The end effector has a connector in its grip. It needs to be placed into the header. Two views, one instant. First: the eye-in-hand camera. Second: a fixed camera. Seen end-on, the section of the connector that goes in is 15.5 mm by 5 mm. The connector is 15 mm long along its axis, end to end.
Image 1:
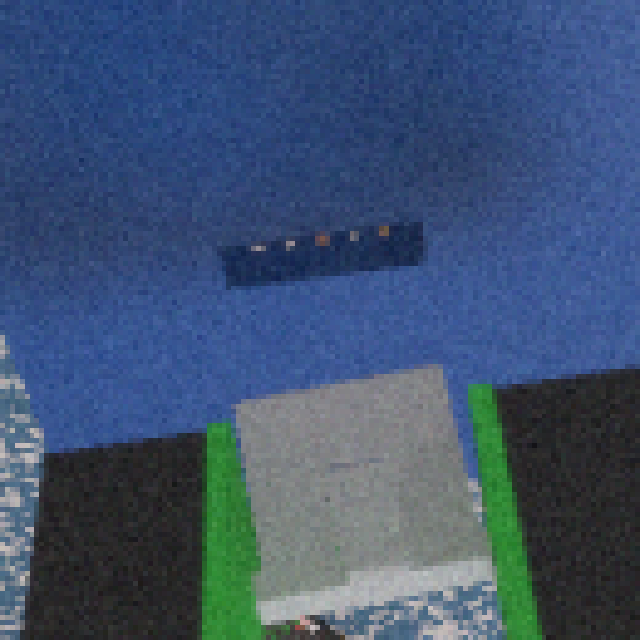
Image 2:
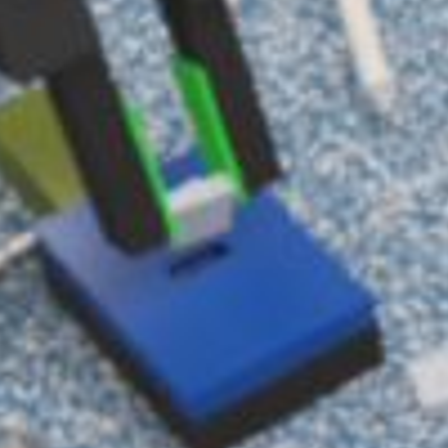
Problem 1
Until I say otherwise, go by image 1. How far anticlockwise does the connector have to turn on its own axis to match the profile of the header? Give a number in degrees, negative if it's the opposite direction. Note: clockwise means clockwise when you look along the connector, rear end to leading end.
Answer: 3

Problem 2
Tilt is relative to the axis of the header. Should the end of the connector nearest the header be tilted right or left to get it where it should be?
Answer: right

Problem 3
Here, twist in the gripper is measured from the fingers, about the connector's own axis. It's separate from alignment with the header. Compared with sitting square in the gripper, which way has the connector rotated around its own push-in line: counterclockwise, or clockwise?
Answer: It has rotated clockwise, by 5 degrees.

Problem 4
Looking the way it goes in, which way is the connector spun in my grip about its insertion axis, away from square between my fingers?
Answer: Clockwise

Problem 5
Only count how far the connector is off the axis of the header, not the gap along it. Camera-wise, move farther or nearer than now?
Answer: Nearer

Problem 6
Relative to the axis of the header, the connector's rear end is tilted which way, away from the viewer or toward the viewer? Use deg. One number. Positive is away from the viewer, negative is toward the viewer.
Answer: 10
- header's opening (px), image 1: (323, 255)
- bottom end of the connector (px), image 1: (337, 394)
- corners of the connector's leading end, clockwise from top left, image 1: (233, 400), (440, 361), (438, 388), (237, 426)
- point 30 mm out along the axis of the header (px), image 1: (362, 616)
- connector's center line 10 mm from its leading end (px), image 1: (364, 523)
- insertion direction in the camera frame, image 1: [-0.09, -0.71, 0.70]
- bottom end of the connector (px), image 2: (196, 232)
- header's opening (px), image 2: (199, 260)
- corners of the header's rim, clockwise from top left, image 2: (165, 268), (220, 239), (232, 251), (177, 280)
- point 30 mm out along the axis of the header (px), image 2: (181, 170)
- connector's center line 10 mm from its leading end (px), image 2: (198, 205)
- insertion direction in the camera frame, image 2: [-0.03, 0.64, 0.77]
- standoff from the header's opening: 11.3 mm
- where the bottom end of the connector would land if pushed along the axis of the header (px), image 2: (203, 265)
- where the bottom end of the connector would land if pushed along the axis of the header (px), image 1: (324, 272)

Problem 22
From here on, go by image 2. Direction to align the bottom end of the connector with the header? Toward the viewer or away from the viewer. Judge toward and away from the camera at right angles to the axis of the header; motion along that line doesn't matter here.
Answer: away

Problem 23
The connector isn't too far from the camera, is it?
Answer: No, it isn't.

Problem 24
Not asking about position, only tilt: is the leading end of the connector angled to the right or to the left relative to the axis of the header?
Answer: left

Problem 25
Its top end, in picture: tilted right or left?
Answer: right
